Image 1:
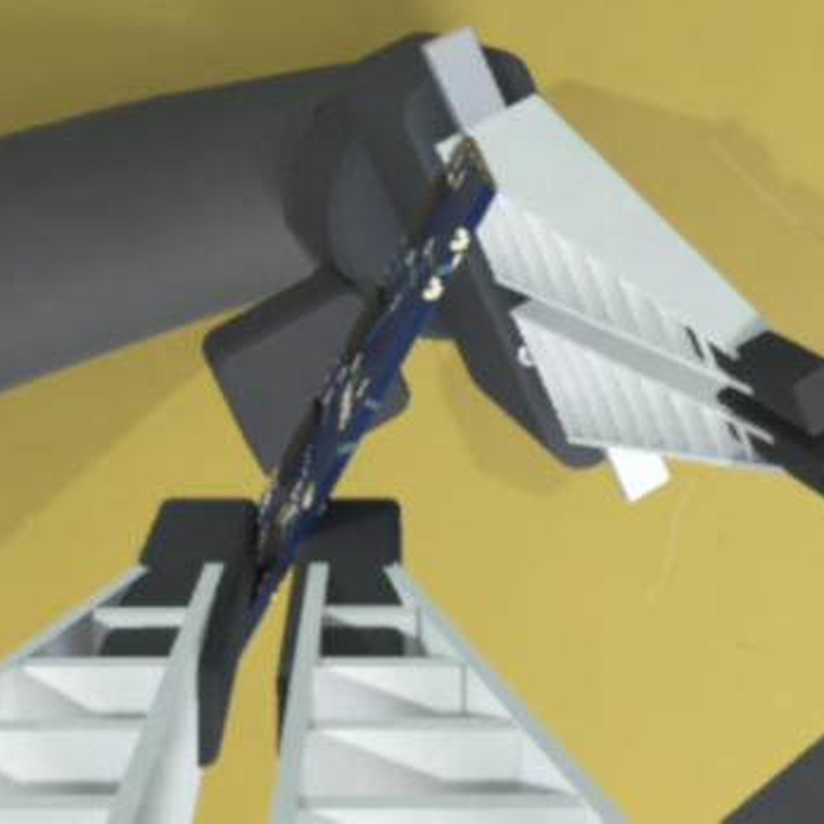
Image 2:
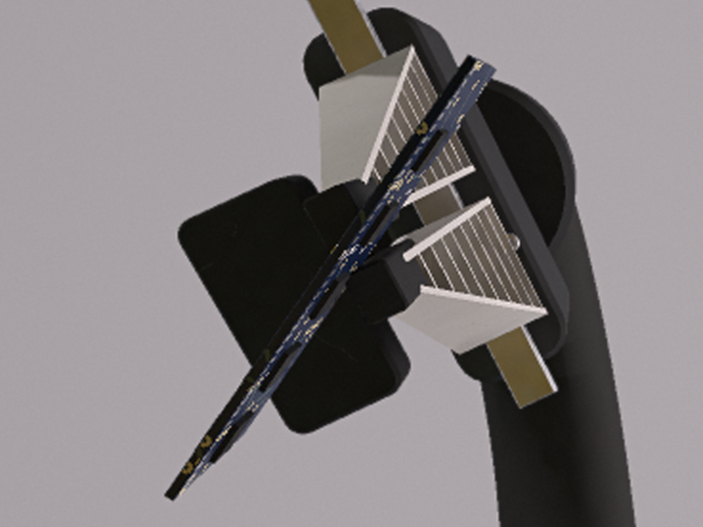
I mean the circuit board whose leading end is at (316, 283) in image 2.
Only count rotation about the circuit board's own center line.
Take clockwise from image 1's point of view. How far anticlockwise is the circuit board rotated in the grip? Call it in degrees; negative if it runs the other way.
-29.0
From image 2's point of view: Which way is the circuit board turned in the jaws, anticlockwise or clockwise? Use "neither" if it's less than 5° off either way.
Anticlockwise
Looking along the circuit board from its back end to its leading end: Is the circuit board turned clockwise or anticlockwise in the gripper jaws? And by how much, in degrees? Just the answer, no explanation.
Clockwise, 29.0°
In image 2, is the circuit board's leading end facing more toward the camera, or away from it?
Toward
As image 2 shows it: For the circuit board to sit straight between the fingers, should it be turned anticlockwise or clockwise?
Clockwise
